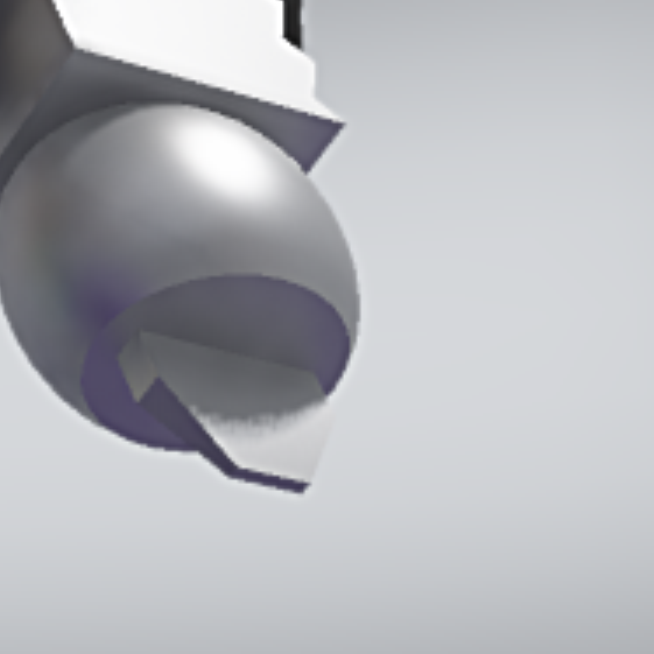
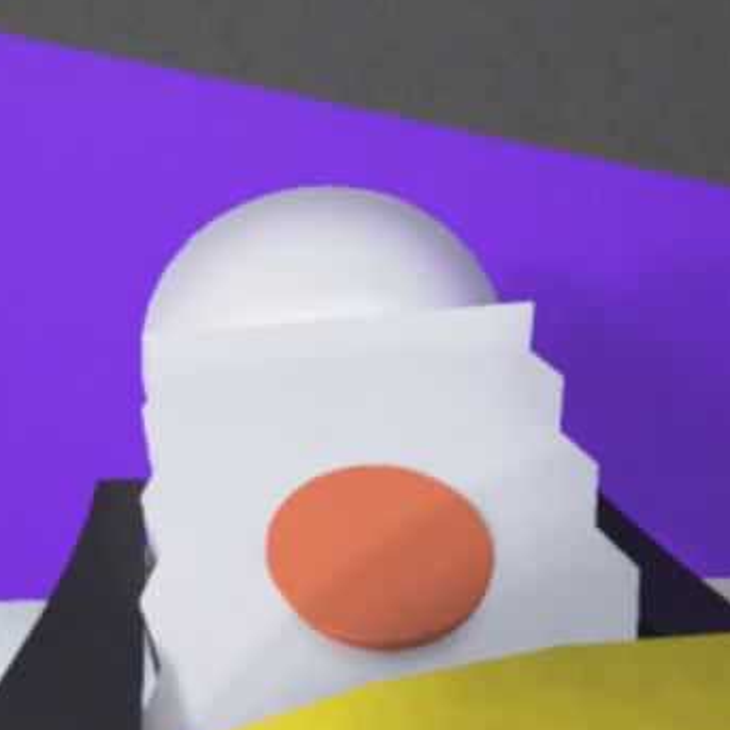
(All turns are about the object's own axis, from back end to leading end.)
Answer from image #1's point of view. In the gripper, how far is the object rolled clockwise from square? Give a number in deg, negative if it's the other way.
+6

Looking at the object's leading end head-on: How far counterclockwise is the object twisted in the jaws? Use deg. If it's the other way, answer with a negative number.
-6

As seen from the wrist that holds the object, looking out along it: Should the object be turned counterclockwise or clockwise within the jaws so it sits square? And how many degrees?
6° clockwise
